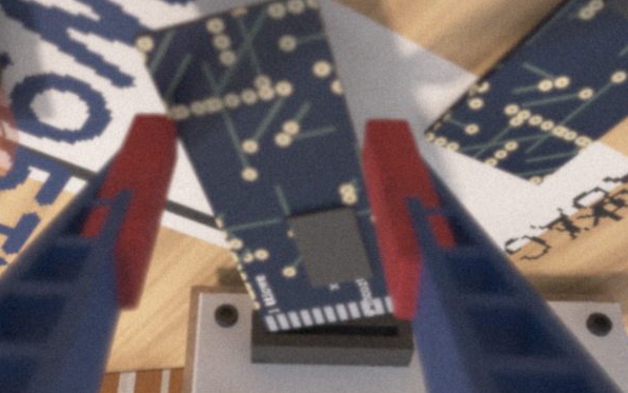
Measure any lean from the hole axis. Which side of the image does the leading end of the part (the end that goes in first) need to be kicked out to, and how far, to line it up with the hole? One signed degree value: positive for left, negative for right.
20°
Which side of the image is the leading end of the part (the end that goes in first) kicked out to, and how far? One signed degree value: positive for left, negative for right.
-20°
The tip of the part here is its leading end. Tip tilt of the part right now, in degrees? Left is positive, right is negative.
-20°
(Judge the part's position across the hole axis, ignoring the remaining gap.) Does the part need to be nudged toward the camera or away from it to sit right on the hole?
Away from it
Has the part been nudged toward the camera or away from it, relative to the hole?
Toward it
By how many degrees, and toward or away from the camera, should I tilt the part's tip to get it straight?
9 degrees, away from the camera.
